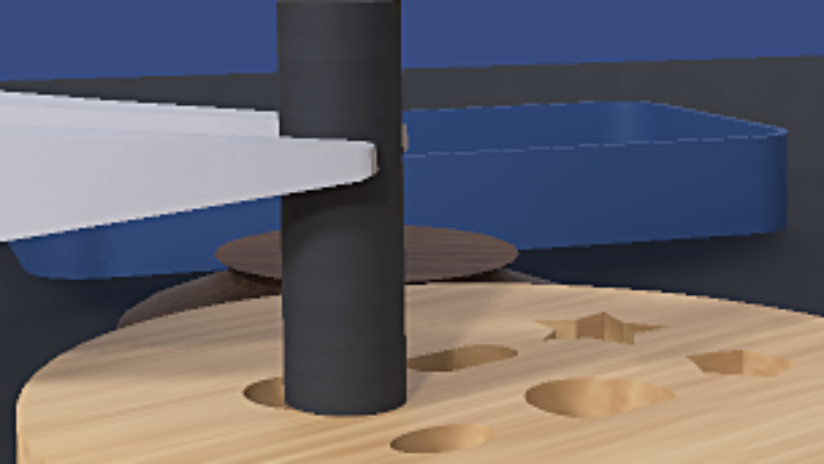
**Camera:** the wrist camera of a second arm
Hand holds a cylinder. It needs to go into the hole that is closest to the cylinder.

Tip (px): [345, 399]
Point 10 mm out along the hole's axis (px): [305, 329]
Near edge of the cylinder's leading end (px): [346, 416]
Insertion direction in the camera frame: [0.02, 1.00, 0.06]

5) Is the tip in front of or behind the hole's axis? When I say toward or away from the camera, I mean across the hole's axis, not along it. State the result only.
In front

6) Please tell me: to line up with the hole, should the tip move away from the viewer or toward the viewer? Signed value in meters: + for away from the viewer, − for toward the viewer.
0.0049
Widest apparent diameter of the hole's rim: 128 px
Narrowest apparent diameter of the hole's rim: 35 px
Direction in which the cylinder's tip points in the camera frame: [0.02, 1.00, 0.06]
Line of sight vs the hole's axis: 75°
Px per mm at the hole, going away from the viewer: 1.7
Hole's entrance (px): [307, 391]
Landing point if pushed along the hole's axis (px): [345, 400]

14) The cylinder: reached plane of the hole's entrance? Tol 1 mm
Yes
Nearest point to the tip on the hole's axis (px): [307, 390]
